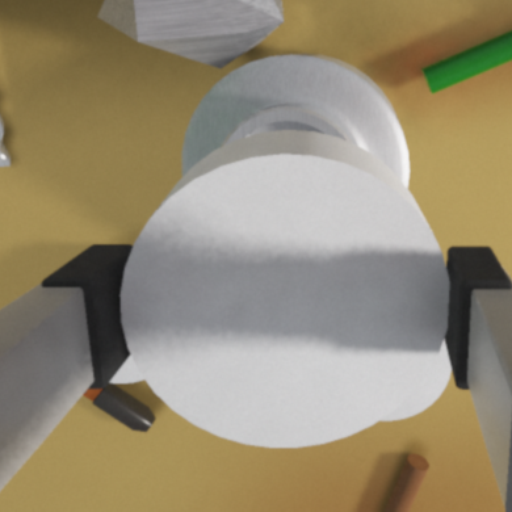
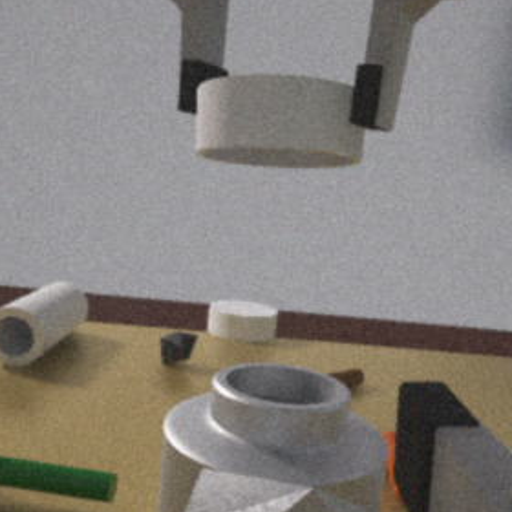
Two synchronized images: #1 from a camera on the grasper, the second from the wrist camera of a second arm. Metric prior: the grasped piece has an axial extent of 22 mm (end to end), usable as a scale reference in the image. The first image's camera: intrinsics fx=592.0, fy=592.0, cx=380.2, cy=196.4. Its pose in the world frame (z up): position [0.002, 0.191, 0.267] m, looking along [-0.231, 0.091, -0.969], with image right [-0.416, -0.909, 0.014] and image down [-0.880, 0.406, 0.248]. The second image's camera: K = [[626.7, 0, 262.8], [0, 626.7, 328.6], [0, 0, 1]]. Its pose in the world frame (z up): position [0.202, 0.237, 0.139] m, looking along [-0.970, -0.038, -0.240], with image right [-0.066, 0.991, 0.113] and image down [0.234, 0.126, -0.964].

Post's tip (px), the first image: [288, 182]
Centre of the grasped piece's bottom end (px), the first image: [294, 264]
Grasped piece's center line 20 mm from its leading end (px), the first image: [291, 308]
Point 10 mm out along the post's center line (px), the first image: [284, 189]
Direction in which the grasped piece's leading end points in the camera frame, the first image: [-0.11, -0.30, 0.95]
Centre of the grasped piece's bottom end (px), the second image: [278, 159]
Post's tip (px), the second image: [282, 383]
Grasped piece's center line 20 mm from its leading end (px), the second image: [281, 101]
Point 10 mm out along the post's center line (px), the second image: [285, 358]
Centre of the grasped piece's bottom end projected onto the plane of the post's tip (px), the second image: [253, 376]
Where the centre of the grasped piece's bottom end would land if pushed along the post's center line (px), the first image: [323, 180]

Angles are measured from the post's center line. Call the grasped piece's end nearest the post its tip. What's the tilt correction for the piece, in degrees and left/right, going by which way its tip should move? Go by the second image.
4° left

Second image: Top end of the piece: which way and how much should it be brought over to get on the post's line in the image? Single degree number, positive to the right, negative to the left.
4°

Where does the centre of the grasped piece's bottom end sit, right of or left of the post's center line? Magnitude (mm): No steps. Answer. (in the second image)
Left, 11.5 mm

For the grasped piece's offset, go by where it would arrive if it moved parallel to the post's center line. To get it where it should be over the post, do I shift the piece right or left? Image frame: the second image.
right

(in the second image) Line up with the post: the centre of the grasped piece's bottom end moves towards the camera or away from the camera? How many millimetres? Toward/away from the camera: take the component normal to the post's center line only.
Towards, 4.7 mm

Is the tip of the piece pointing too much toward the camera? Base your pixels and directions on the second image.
Yes

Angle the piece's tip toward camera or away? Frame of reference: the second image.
away

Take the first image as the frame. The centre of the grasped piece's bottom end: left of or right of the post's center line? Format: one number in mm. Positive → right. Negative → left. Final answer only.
12.4

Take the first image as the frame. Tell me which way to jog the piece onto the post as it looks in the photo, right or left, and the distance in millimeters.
Left, 12.4 millimeters
